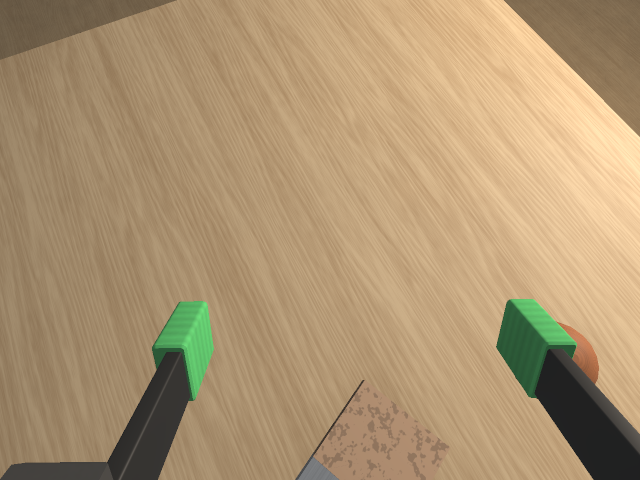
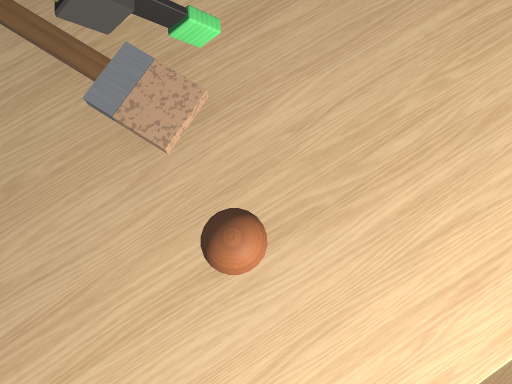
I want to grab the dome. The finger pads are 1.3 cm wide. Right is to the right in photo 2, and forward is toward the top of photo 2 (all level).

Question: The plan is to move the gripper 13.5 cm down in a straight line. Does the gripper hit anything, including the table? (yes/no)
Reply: yes
